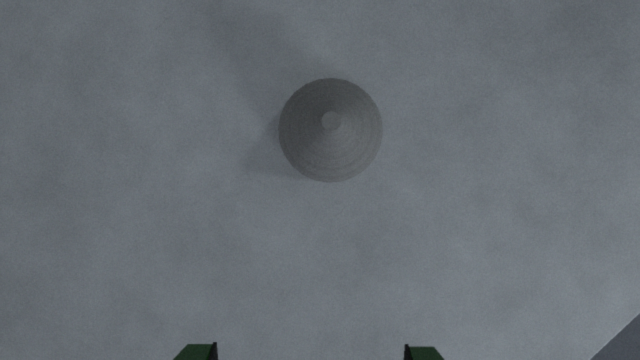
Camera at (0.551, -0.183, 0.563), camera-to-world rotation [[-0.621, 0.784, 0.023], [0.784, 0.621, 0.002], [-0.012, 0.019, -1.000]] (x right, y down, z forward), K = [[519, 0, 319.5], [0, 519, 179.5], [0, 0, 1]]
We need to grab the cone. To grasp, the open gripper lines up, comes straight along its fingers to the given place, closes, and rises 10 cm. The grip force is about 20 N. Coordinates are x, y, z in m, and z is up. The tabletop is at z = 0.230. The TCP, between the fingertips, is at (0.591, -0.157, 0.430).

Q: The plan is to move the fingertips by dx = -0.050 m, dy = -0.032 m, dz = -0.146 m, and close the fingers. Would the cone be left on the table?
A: Yes.

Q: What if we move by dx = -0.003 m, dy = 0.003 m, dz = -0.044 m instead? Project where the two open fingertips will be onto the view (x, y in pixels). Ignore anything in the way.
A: (255, 307) and (396, 309)

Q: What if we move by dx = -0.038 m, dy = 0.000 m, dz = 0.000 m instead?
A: (308, 241) and (495, 243)
